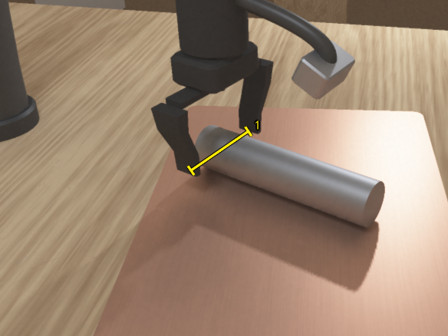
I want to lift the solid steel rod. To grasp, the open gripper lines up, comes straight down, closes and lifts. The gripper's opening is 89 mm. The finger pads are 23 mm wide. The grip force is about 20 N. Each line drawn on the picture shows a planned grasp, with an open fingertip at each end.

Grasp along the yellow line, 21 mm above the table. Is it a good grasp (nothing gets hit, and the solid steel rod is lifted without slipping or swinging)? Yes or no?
No
